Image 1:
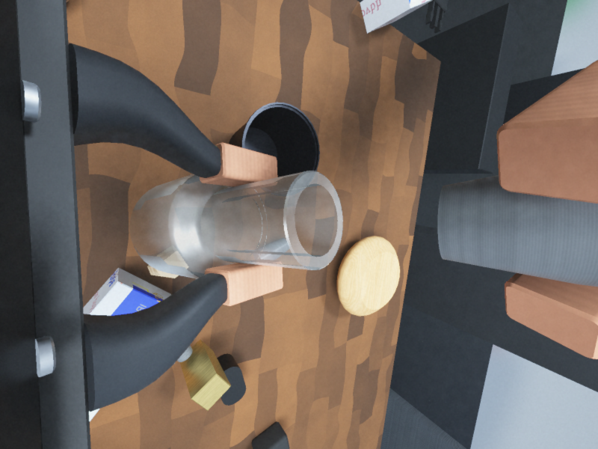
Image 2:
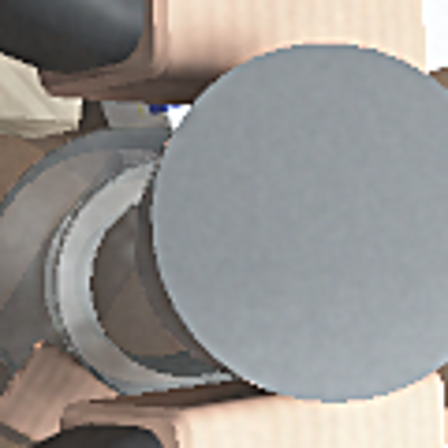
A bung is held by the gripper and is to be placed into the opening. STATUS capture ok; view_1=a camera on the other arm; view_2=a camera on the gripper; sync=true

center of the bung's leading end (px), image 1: (444, 222)
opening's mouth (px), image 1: (318, 220)
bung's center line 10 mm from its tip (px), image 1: (519, 222)
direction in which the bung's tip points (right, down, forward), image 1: [-0.79, -0.01, 0.62]
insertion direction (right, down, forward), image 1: [-0.77, 0.03, 0.64]
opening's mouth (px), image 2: (190, 282)
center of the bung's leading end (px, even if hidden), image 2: (236, 259)
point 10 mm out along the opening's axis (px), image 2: (205, 283)
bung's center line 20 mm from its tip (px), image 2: (291, 239)
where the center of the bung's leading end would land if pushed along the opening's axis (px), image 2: (189, 262)
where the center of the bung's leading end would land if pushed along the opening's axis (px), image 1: (321, 226)
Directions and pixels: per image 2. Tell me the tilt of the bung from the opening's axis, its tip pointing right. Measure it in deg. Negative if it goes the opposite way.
0
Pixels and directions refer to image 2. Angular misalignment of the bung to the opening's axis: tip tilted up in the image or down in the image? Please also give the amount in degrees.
3° down
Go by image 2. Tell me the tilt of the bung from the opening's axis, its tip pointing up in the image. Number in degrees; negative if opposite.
-3
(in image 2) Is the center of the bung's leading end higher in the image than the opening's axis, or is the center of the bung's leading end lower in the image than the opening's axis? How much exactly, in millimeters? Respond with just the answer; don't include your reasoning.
1.9 mm higher
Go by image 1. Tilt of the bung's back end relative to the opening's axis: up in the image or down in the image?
down
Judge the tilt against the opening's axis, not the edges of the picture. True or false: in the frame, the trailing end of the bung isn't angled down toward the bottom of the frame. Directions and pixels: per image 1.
False
